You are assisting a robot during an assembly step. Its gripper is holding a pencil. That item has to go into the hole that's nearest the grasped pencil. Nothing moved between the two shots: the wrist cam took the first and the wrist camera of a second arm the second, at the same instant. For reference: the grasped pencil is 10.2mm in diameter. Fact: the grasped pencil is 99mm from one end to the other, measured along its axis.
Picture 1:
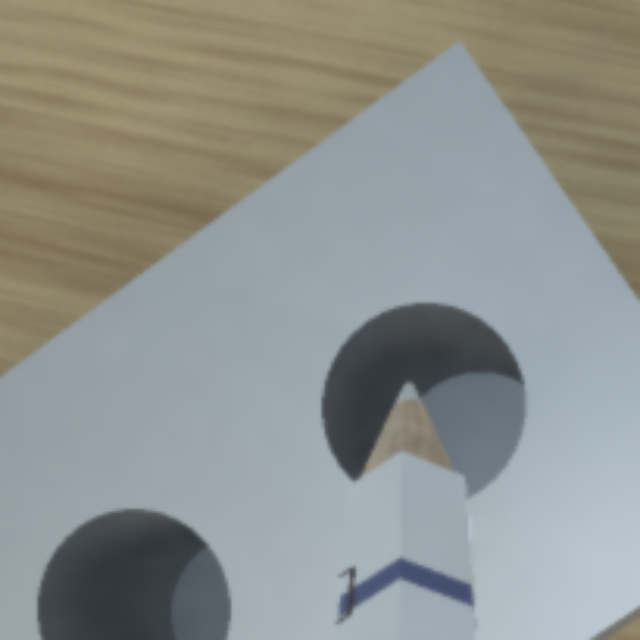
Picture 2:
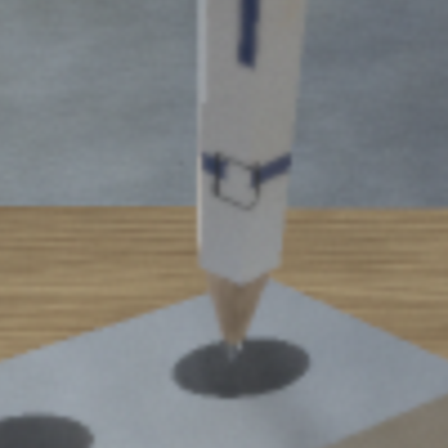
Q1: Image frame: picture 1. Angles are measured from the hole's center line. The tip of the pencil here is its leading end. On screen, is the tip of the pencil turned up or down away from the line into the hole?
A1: up

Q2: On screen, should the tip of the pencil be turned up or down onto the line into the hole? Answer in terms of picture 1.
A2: down

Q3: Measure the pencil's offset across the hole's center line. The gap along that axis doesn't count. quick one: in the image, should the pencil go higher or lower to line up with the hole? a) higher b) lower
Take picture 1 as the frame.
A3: b

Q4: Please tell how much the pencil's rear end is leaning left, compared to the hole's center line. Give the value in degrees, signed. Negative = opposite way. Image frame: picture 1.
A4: -8

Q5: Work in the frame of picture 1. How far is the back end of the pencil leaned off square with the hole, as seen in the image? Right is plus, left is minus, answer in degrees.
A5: 8°

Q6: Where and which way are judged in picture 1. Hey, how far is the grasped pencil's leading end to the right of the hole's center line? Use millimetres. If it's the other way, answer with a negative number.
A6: -1.2
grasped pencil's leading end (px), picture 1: (408, 388)
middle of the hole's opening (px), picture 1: (423, 406)
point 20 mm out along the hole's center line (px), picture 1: (383, 372)
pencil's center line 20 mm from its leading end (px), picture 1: (408, 495)
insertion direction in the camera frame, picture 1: [0.15, -0.01, 0.99]
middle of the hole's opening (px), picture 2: (241, 366)
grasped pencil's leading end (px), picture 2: (232, 359)
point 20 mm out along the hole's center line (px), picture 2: (222, 217)
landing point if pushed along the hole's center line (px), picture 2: (232, 362)
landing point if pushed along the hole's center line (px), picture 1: (409, 389)

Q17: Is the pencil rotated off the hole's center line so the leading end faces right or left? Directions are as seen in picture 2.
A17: left

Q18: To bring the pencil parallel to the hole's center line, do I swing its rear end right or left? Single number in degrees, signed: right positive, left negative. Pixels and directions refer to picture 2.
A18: -6
